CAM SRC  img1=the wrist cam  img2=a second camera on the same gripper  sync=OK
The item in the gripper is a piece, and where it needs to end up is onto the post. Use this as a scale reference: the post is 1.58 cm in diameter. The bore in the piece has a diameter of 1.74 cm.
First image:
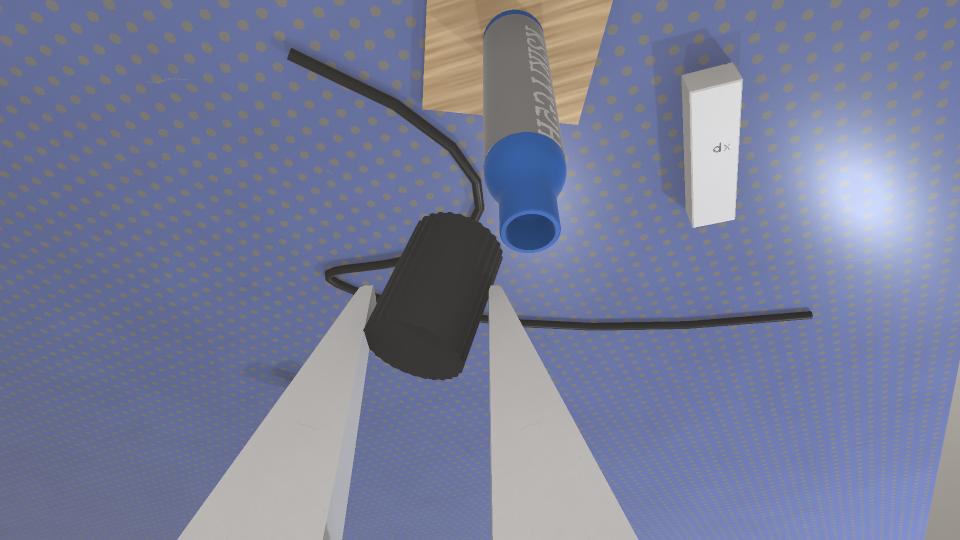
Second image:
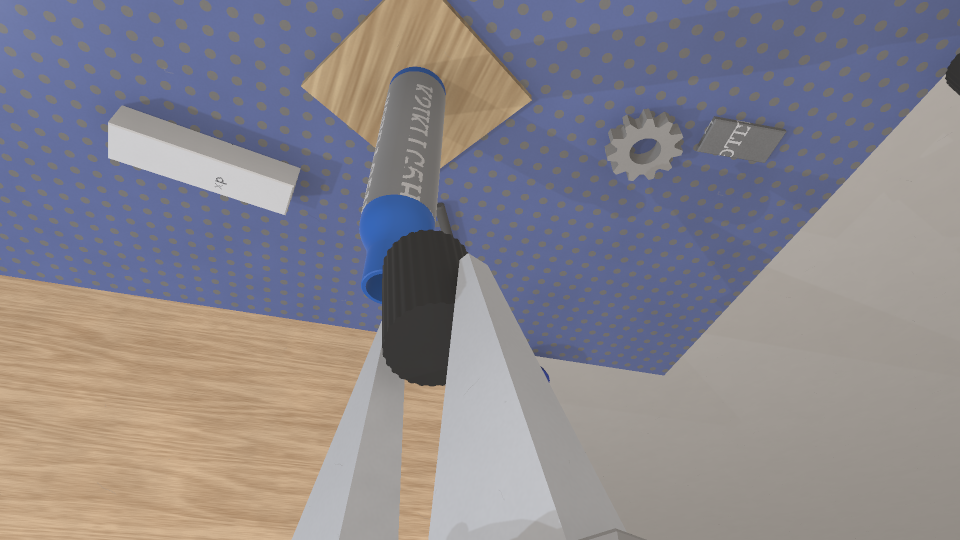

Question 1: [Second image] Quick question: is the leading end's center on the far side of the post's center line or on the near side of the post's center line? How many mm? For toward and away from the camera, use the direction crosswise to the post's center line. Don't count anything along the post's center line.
near side, 16 mm

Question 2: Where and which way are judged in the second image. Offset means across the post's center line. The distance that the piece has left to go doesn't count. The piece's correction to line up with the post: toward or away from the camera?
Away

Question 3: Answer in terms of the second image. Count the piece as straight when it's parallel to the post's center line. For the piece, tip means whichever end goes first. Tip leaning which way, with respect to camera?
Away from the camera.

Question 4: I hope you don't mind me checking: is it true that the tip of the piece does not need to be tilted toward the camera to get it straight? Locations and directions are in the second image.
No

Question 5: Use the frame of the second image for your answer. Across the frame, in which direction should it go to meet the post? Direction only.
left

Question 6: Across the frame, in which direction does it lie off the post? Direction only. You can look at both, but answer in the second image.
right

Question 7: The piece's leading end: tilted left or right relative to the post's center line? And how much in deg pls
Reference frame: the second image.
left, 6°

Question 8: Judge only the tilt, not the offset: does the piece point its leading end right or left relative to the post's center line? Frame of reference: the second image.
left

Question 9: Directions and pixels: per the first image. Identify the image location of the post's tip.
(530, 232)

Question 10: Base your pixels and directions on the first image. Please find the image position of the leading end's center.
(458, 245)

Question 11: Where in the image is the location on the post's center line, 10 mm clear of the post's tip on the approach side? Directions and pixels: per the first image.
(532, 260)

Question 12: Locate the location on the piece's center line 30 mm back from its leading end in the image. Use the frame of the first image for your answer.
(415, 344)

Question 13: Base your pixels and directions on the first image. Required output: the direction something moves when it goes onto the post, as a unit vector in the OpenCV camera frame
[0.00, -0.74, 0.68]

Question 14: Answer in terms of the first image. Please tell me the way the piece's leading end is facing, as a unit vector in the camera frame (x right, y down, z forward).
[0.29, -0.75, 0.60]

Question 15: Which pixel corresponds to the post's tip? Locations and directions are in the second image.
(388, 288)

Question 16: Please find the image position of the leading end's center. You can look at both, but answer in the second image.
(427, 268)

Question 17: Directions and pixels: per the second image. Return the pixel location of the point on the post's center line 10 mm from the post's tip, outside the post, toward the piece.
(384, 316)

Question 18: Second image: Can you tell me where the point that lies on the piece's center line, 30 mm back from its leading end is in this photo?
(436, 340)

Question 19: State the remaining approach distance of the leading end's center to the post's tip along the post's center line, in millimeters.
5 mm

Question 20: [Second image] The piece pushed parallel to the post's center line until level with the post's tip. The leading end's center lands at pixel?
(428, 255)

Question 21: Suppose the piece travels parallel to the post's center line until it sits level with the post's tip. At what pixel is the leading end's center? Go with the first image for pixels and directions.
(458, 232)

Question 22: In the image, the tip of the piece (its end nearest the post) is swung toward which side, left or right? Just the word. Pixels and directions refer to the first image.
right
